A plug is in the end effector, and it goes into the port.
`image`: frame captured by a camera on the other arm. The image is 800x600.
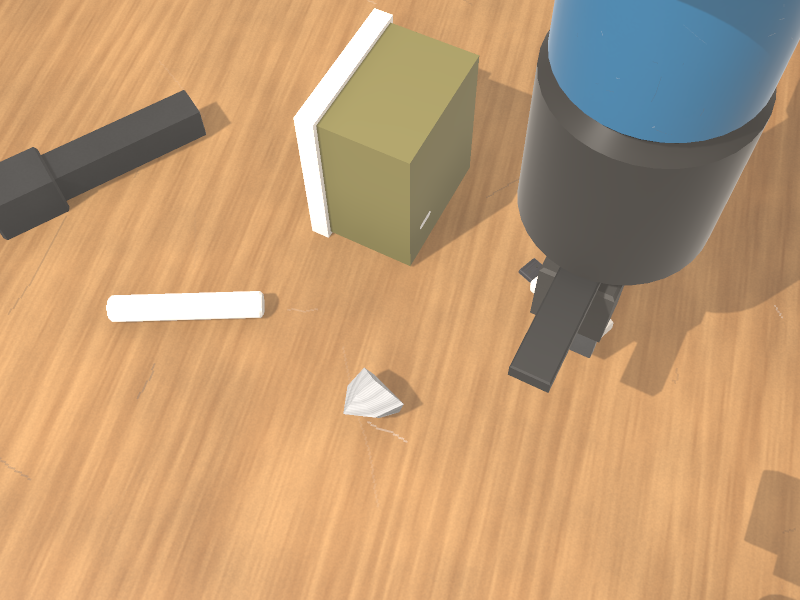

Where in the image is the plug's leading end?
(526, 265)
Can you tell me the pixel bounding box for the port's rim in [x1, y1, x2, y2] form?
[420, 210, 430, 229]
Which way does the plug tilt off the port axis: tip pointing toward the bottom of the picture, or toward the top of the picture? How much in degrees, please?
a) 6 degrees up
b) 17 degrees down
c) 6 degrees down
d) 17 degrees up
d
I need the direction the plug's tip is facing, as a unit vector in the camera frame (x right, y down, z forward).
[-0.66, -0.63, 0.42]
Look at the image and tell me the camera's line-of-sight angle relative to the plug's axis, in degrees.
70
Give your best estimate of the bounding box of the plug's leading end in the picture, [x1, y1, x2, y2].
[518, 257, 534, 272]
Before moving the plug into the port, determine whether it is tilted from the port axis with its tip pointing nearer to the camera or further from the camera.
Further
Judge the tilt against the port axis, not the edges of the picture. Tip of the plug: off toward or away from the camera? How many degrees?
Away, 14°
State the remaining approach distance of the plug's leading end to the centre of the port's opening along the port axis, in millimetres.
41 mm
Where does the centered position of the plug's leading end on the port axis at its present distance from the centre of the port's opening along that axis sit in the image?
(527, 263)
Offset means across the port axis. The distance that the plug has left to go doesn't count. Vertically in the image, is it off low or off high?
Low
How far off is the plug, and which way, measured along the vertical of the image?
1 mm toward the bottom
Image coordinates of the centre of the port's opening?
(425, 220)
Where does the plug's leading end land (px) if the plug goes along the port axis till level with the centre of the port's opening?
(424, 221)
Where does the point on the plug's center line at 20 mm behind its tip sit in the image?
(567, 300)
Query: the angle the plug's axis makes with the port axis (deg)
22
